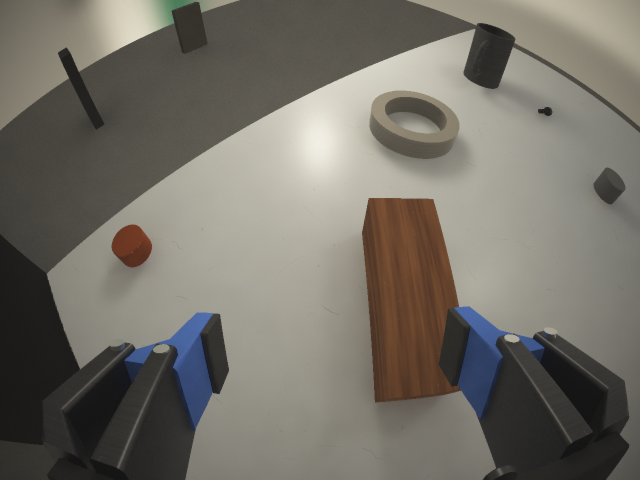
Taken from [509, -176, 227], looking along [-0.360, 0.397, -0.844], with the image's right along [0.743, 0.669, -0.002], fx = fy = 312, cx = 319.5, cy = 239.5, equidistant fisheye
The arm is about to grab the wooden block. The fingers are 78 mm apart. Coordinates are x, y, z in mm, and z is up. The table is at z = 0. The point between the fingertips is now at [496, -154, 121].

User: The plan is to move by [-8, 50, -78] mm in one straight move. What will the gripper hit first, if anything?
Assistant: The wooden block

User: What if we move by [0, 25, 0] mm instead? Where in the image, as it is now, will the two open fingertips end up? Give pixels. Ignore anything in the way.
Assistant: [274, 296] and [473, 288]

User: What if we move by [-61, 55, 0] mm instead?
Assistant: [232, 173] and [392, 170]
